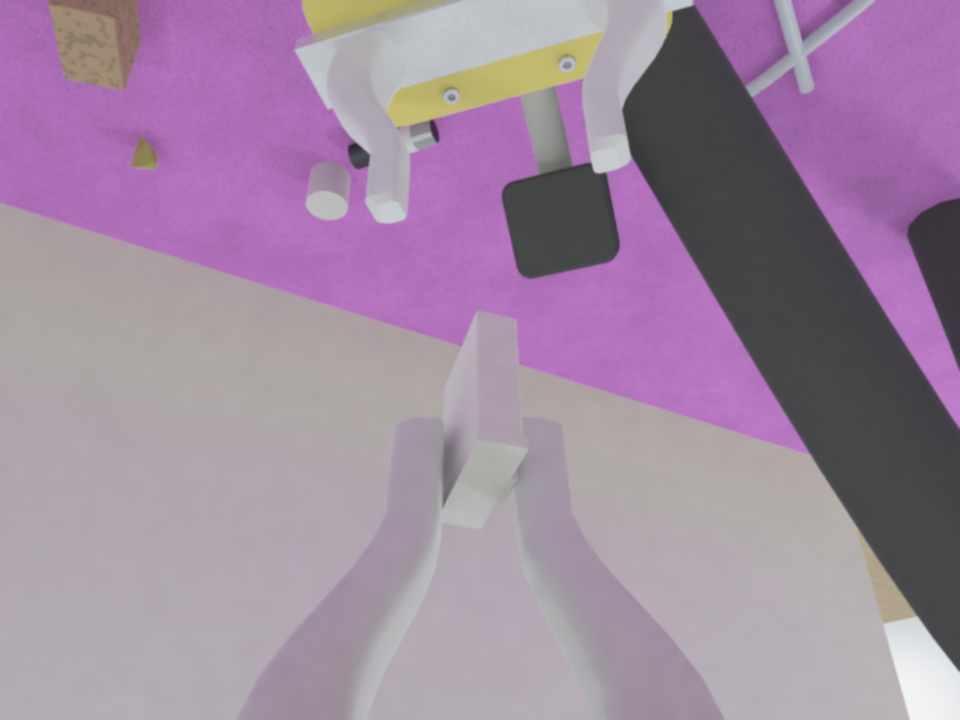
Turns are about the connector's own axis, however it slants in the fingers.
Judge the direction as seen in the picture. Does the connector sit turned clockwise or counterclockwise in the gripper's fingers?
clockwise
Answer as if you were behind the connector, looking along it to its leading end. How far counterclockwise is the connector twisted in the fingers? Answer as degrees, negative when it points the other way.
-18
